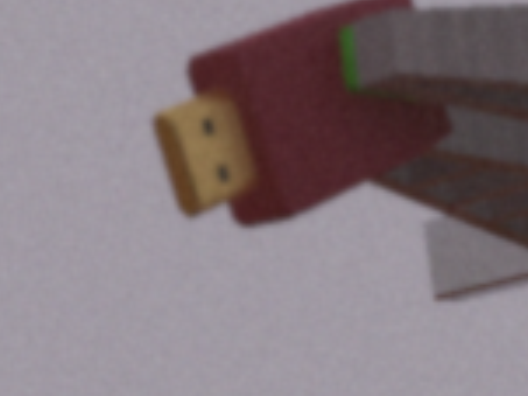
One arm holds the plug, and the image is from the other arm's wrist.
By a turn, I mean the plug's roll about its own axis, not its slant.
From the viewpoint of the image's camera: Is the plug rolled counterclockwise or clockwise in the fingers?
clockwise
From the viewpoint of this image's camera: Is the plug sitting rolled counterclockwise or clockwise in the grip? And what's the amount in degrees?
clockwise, 4°
